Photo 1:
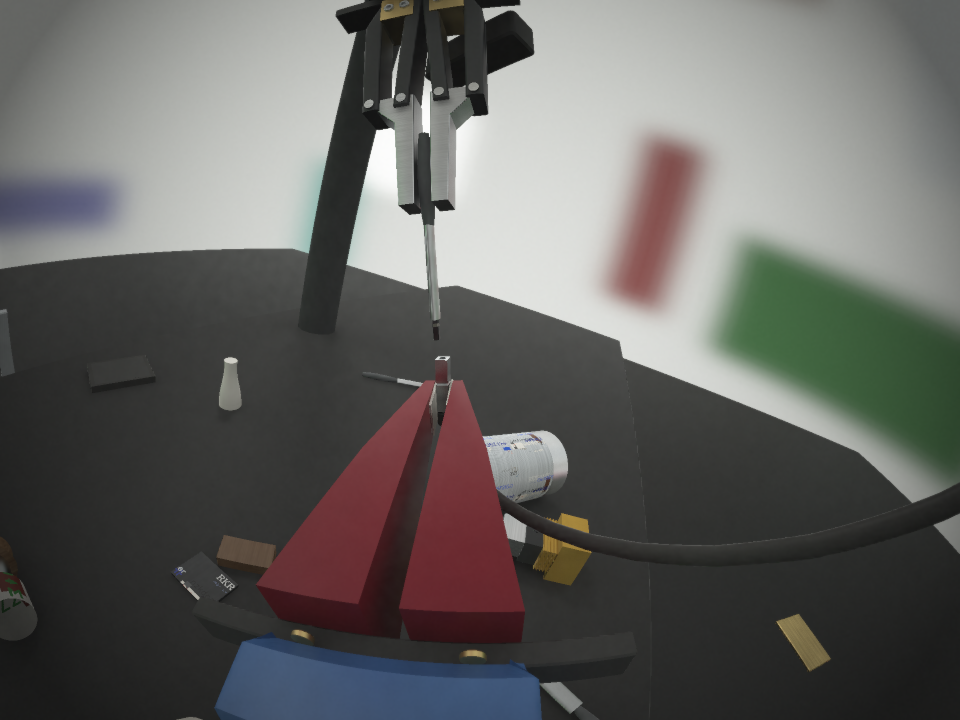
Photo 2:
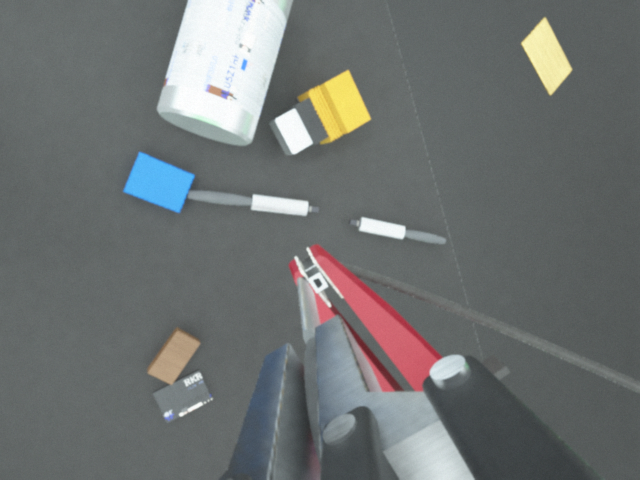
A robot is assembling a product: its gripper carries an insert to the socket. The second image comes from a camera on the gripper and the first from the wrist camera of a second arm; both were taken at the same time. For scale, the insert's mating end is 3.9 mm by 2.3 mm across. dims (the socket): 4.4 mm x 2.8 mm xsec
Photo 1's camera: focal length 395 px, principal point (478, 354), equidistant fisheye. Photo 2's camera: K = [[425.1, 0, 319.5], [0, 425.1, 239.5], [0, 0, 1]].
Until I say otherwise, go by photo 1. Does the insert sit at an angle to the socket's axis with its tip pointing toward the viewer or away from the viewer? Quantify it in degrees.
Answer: Toward, 1°

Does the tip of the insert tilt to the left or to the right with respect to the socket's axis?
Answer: Right

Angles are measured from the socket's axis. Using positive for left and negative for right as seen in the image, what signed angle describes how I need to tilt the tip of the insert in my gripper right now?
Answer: 3°

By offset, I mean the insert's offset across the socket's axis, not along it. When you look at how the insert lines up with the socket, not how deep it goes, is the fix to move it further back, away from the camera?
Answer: No

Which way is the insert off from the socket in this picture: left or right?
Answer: left

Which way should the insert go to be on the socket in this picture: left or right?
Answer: right
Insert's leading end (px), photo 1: (437, 339)
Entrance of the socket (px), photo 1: (442, 358)
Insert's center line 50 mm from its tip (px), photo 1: (428, 224)
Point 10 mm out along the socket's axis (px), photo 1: (442, 334)
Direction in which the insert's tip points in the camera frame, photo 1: [0.06, 0.97, 0.21]
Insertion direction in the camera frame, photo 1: [0.01, 0.97, 0.22]
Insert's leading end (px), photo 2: (304, 280)
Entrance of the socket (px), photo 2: (318, 282)
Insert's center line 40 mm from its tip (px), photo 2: (312, 329)
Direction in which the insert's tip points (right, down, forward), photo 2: [-0.09, -0.25, 0.96]
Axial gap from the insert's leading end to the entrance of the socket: 6.8 mm
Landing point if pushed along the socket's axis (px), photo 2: (302, 275)
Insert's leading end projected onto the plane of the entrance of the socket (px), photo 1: (437, 354)
